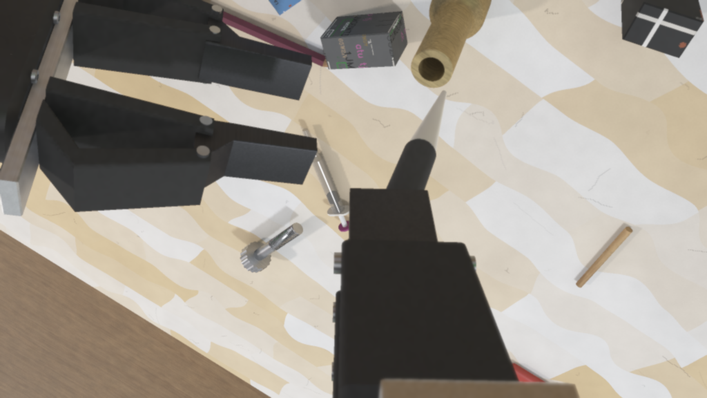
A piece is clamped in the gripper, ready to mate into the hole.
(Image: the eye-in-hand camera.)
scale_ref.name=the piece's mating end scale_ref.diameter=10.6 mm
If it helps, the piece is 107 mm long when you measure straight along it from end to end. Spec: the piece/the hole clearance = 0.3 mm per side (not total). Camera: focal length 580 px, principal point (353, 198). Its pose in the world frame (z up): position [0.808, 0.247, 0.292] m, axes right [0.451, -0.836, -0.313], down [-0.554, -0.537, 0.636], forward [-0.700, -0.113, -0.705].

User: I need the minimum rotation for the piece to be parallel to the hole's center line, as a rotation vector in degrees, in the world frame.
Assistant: [1, -4, 0]
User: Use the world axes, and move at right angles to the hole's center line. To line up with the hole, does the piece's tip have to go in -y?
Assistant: No
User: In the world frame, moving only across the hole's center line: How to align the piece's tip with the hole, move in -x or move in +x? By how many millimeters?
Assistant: +x, 0.3 mm
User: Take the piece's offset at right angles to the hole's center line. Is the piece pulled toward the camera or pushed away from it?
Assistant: pushed
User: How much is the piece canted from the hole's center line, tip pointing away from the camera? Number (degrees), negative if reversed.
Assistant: 4
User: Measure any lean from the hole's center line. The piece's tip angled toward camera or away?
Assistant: away
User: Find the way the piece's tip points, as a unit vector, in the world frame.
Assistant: [-0.08, -0.02, -1.00]
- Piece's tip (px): (443, 92)
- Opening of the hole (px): (431, 69)
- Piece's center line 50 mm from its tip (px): (418, 157)
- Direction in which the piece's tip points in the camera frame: [0.29, -0.58, 0.76]
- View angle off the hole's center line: 31°
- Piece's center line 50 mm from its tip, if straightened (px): (414, 165)
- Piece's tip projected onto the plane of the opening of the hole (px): (448, 81)
